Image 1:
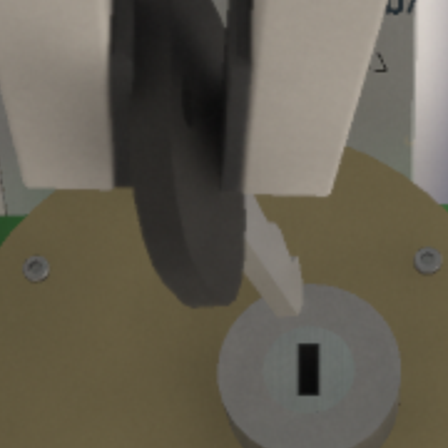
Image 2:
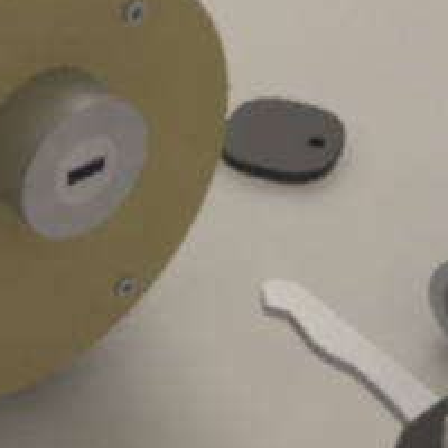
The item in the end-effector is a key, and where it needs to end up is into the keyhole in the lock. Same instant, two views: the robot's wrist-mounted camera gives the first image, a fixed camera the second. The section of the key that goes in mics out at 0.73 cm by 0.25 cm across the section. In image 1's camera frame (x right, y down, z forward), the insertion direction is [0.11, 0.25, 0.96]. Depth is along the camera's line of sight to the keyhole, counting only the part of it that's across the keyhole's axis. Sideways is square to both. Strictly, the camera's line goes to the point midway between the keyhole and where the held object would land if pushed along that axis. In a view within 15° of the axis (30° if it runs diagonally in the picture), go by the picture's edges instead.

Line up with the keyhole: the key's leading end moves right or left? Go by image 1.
right
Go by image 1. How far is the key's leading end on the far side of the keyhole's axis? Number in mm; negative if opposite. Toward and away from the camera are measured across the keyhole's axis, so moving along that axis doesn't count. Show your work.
Image 1: tip at [292, 293], keyhole at [308, 369]
Image 2: tip at [266, 287], keyhole at [86, 170]
Let g be the gap along the axis, d the offset away from image 1's camera, and s the offset to the right in image 1
s ≈ -0.8 mm
In image 1 it looks 9.1 mm out along the axis: 0.32 g + 0.95 d + 0.01 s = 9.1
In image 2 it looks 33.5 mm out along the axis: 0.78 g - 0.33 d - 0.53 s = 33.5
Solving: g = 40.7 mm, d = -4.1 mm
=> -4.1
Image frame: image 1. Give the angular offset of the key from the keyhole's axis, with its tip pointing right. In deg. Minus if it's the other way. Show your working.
Tip at [292, 293]
50 mm back along its center line: [180, 125]
If it were straight, that would be at [263, 75]
The difference has a component of 88.6 px left
At about 11.79 px/mm, that's 88.6 / 11.79 = 7.5 mm
Its back end leans asin(7.5 / 50) = 9° that way, so its tip points right
=> +9
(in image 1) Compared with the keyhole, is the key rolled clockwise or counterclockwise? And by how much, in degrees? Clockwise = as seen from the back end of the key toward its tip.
1° counterclockwise
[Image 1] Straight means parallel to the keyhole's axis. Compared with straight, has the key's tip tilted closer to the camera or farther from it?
Farther from the camera.
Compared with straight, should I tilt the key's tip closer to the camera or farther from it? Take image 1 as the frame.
Closer to the camera.
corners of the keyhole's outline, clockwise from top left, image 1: [298, 343], [319, 343], [319, 395], [297, 396]
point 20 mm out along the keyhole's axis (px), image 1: [302, 321]
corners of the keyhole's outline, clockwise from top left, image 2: [67, 172], [104, 154], [104, 169], [67, 187]
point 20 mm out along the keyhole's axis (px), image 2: [161, 230]
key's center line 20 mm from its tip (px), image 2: [361, 365]
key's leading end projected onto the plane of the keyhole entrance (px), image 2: [105, 163]
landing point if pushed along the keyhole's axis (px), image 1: [306, 397]
